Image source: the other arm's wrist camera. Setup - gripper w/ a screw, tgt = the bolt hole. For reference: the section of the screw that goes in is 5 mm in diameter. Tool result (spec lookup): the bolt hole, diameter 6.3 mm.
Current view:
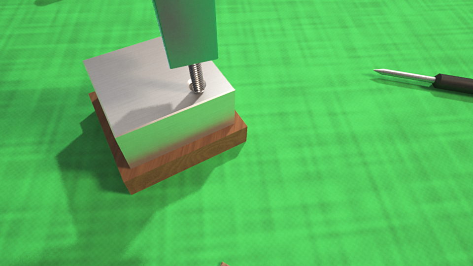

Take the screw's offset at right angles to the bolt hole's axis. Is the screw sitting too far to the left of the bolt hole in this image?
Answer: No
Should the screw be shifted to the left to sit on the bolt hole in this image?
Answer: Yes
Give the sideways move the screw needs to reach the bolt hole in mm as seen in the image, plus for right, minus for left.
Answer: -0.8 mm
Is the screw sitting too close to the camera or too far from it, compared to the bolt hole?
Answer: Too close
